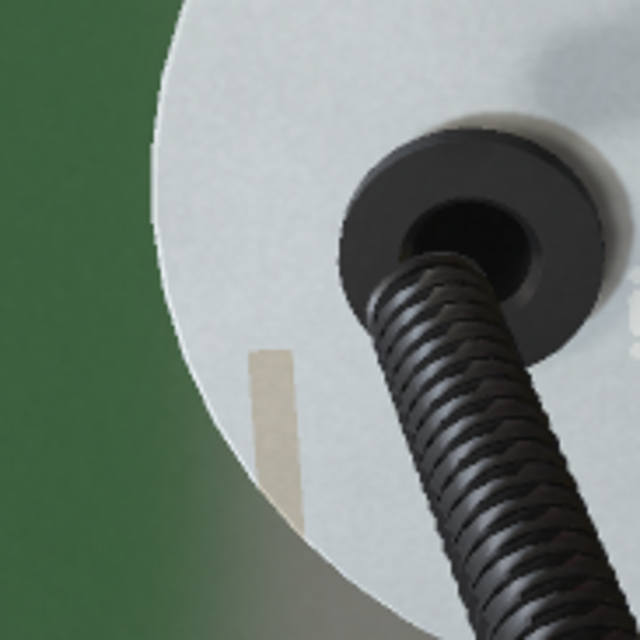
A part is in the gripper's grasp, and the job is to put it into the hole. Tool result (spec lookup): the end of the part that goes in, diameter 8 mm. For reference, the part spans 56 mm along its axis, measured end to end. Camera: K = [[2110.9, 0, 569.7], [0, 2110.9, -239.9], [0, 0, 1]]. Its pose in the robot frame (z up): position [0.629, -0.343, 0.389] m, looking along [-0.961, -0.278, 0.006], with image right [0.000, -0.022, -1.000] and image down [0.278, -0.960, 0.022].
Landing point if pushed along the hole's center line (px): (440, 188)

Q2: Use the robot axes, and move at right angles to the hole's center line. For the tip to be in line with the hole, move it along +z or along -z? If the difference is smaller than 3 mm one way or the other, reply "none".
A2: none

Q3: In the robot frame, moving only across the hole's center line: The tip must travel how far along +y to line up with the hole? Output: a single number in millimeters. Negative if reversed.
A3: -6
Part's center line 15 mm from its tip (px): (496, 480)

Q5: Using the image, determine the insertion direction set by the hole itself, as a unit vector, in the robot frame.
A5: [-1.00, 0.00, 0.00]

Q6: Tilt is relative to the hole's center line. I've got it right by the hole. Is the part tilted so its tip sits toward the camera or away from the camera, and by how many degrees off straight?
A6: Tip toward the camera, 10°

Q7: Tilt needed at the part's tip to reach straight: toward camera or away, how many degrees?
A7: Away, 10°
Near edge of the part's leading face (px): (434, 249)
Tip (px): (426, 299)

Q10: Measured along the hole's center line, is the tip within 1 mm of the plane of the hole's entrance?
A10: No

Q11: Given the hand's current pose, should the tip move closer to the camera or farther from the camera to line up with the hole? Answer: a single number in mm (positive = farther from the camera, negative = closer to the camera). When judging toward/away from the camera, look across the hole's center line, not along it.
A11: +5
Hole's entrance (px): (471, 261)

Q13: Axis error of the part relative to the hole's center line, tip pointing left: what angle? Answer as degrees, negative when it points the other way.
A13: +20
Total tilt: 22°
